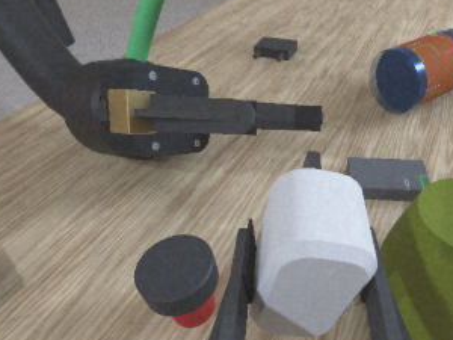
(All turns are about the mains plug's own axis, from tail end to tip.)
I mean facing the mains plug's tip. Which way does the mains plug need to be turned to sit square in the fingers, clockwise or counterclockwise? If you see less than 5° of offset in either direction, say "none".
Clockwise

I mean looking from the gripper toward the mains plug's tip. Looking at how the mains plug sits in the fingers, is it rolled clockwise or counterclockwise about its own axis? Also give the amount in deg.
15° clockwise

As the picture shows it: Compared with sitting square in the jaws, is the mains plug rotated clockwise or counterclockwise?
Clockwise

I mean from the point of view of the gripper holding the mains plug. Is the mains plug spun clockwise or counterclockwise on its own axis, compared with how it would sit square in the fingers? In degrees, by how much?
15° clockwise
